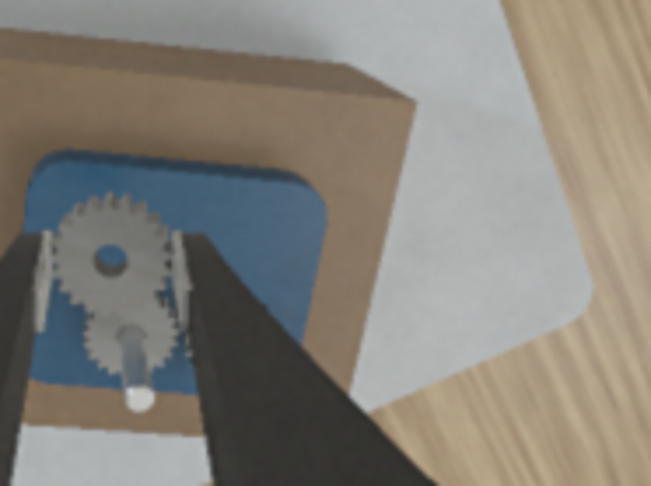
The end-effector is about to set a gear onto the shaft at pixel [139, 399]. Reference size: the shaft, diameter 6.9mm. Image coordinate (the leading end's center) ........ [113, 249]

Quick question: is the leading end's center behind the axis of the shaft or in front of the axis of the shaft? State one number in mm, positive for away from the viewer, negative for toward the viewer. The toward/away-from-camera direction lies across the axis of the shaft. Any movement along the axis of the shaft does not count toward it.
-39.4
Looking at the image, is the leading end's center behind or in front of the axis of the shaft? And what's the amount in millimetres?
in front, 39.4 mm
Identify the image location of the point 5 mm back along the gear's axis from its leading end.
[111, 257]
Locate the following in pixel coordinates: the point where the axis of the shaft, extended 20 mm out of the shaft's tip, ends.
[146, 451]
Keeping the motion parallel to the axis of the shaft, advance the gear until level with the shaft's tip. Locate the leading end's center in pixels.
[113, 245]
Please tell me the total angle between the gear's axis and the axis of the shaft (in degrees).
7.6°
